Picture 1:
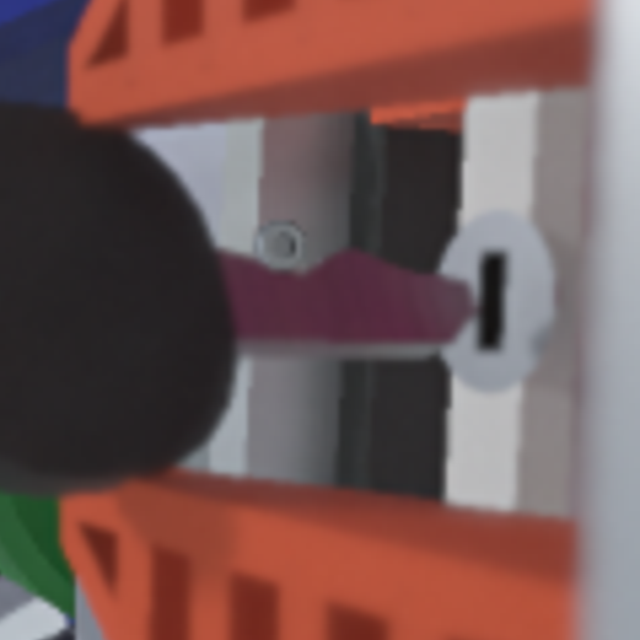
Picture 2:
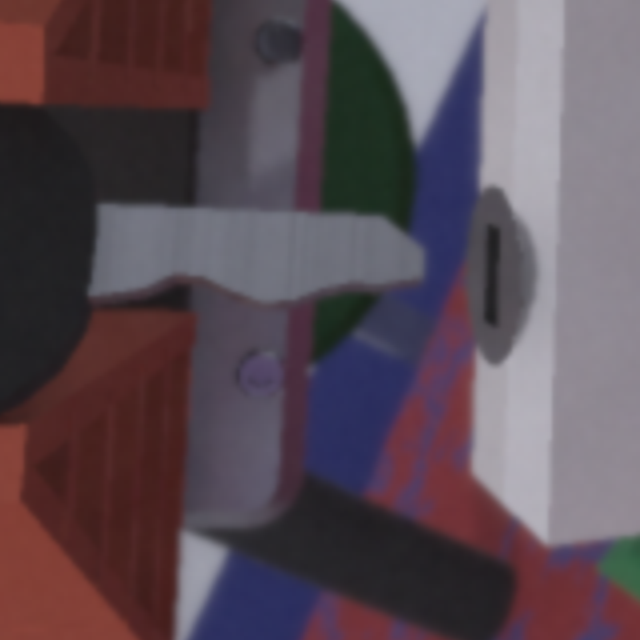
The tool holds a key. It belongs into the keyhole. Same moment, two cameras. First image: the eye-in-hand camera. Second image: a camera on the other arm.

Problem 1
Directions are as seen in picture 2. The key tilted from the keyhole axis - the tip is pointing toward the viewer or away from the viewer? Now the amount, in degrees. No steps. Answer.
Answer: 9 deg toward
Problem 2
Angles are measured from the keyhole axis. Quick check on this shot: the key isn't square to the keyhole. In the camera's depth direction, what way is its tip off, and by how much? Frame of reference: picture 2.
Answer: Toward the camera, 9°
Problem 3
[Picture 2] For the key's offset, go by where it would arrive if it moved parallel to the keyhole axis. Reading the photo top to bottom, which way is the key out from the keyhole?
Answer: Toward the top
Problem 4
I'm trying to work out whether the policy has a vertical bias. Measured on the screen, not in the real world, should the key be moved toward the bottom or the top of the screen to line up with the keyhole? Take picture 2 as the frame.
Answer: Bottom
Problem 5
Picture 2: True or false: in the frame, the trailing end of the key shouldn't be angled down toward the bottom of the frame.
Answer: False
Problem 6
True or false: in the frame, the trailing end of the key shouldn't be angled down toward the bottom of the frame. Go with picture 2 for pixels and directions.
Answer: False
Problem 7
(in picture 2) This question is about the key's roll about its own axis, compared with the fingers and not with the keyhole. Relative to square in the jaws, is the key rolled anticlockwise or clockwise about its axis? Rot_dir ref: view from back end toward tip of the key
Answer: Anticlockwise
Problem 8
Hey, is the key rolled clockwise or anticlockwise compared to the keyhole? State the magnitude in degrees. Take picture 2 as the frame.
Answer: 22 deg anticlockwise
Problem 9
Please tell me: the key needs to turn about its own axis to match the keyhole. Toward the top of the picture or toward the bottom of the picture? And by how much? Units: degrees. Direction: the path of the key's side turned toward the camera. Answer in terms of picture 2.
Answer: 22 deg down
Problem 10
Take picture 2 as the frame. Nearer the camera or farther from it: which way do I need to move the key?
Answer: Nearer the camera.
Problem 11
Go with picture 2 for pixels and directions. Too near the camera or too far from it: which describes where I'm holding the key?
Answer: Too far from it.
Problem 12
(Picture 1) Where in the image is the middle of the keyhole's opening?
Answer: (492, 301)
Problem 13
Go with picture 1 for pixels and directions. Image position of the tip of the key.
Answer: (460, 303)
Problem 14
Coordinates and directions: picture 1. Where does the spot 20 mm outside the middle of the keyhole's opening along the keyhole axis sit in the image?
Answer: (233, 286)
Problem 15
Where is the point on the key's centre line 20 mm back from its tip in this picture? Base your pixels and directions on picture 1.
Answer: (219, 298)
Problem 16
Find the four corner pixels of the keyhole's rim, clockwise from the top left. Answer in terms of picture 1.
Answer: (481, 251), (509, 250), (503, 353), (475, 351)
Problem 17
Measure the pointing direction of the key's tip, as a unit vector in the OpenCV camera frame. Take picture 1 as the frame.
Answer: [0.85, 0.00, 0.52]
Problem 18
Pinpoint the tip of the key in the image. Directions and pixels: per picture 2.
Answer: (422, 268)
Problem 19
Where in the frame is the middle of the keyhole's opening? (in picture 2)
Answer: (492, 275)
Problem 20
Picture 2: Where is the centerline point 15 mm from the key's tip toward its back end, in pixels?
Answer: (192, 261)
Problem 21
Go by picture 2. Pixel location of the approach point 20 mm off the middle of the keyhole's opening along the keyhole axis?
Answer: (183, 283)
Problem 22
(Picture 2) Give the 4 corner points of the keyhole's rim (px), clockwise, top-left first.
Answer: (487, 223), (500, 227), (497, 328), (484, 321)
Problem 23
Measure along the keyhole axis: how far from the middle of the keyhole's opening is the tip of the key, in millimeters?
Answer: 4 mm
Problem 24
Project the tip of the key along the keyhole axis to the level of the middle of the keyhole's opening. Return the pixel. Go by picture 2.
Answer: (482, 266)
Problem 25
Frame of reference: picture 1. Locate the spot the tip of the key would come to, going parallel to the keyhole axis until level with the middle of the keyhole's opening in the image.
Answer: (514, 306)
